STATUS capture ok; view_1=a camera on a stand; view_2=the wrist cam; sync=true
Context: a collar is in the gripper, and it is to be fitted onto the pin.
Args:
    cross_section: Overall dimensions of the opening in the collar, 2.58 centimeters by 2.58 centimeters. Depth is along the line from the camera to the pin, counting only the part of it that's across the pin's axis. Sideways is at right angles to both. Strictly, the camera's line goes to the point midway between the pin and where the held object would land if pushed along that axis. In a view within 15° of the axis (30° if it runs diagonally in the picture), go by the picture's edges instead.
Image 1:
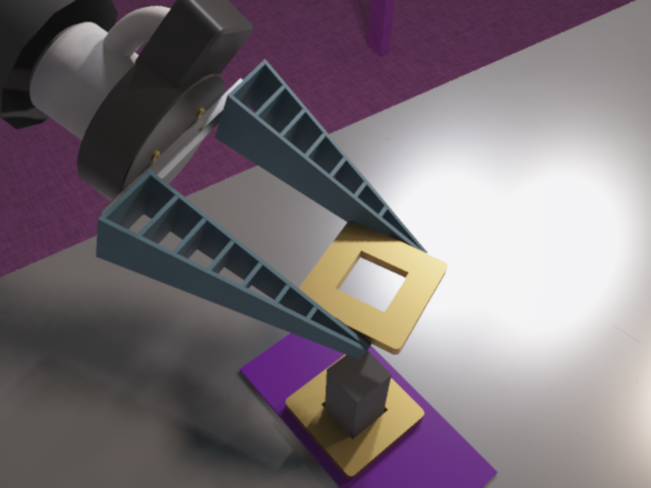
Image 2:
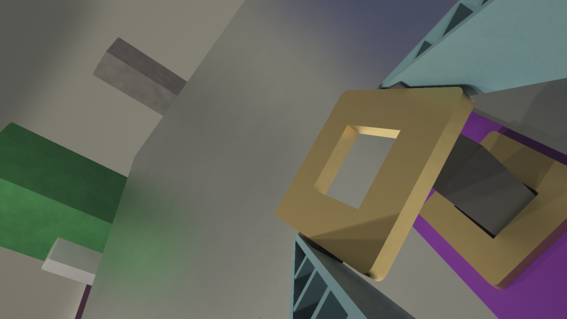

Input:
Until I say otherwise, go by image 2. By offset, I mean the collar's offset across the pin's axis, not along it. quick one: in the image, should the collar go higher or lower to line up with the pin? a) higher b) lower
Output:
a

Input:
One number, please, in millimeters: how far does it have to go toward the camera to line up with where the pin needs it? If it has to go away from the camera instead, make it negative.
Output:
-16.0 mm

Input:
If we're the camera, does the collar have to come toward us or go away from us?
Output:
away from us

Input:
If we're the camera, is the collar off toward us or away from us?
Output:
toward us

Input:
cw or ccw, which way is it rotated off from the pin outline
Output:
ccw

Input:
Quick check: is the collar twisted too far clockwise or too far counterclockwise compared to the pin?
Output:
counterclockwise
